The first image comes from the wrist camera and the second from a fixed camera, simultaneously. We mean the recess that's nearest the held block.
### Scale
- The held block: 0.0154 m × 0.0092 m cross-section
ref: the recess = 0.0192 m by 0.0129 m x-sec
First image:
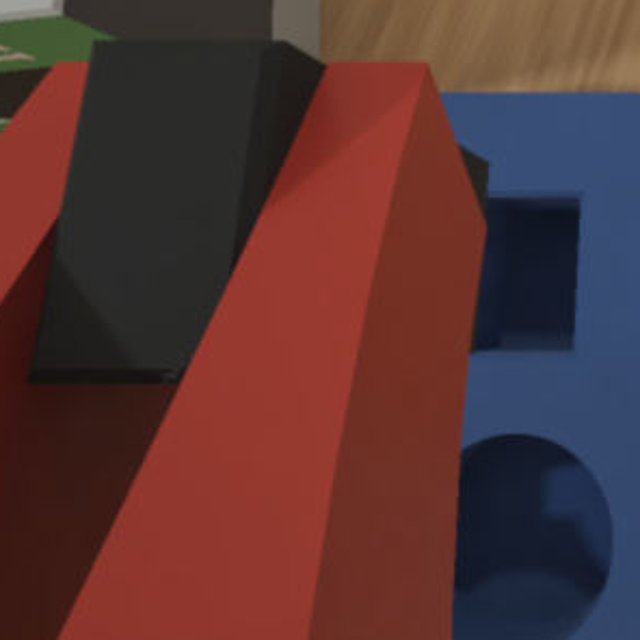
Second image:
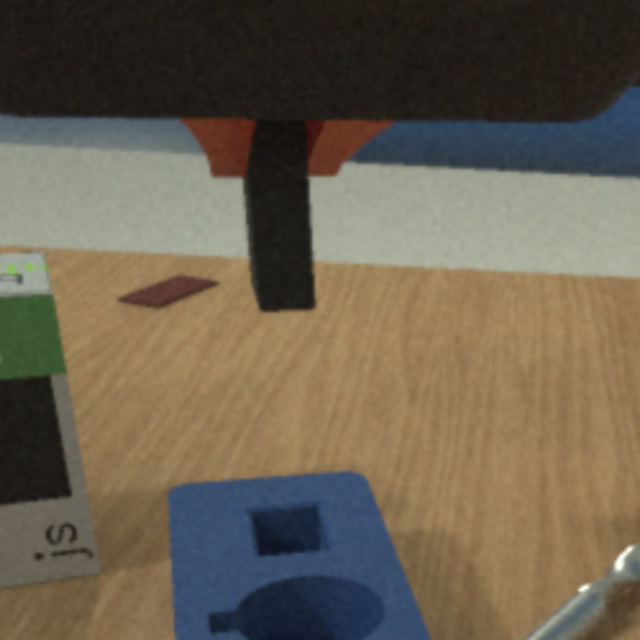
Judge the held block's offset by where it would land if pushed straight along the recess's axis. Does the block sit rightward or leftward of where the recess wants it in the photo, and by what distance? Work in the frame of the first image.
Rightward, 1.5 mm
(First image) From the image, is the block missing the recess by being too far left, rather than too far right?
No
